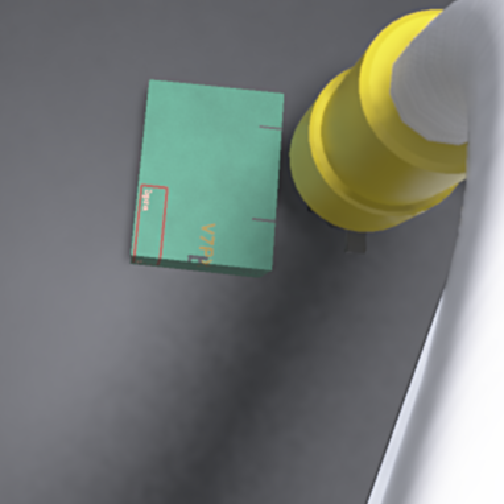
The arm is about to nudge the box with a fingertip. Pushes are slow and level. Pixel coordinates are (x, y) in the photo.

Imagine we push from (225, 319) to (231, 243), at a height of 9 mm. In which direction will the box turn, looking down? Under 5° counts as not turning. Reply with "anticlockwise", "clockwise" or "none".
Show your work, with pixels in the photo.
In the photo, it goes mostly up.
The center of mass is at (205, 180). Projected to the push's height, it's at (203, 185).
The push's line passes right of the center of mass.
Pushing up, right of the center of mass, turns it counterclockwise.
Answer: anticlockwise
